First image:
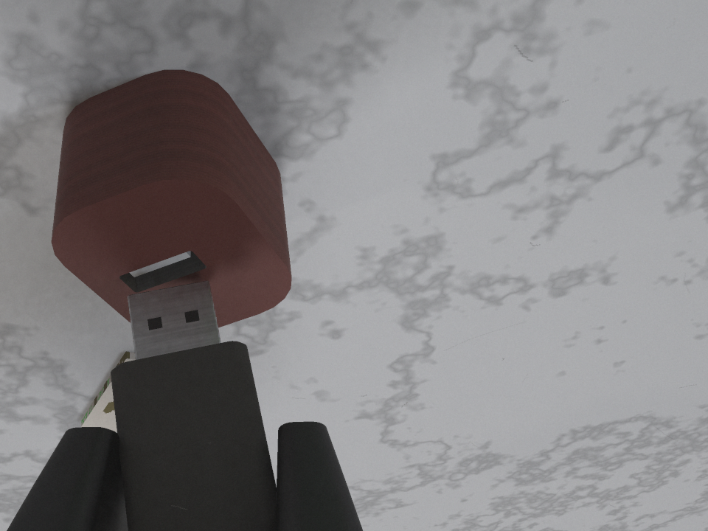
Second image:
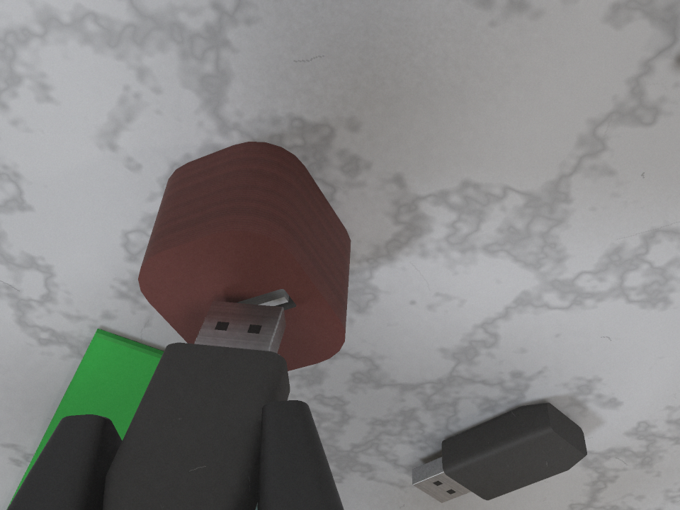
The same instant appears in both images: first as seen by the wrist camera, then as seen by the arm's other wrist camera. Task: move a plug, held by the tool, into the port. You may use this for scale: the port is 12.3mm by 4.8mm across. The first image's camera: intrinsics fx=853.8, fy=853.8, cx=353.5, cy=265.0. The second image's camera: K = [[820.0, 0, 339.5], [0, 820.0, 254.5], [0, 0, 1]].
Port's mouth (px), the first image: x=162, y=272
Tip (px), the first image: x=170, y=294
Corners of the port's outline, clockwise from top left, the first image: x=117, y=276, x=191, y=250, x=207, y=267, x=135, y=293
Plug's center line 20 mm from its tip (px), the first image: x=190, y=417
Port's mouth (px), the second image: x=258, y=307
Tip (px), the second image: x=249, y=312
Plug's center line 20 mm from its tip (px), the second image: x=213, y=408
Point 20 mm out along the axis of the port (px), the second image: x=241, y=407
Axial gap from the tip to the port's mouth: 2.9 mm
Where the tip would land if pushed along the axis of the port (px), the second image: x=251, y=299
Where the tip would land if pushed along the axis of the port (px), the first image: x=170, y=279
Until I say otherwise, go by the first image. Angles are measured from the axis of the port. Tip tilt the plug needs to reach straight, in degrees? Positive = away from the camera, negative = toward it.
+4.1°
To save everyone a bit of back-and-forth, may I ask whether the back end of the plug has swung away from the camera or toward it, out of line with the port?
Away
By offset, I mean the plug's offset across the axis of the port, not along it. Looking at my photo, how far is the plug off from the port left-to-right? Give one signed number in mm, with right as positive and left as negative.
+1.1 mm
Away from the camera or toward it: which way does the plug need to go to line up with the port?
toward
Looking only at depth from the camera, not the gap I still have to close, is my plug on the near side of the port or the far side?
It's on the far side.
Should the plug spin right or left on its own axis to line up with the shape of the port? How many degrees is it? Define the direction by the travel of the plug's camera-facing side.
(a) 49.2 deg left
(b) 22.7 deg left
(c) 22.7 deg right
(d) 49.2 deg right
b
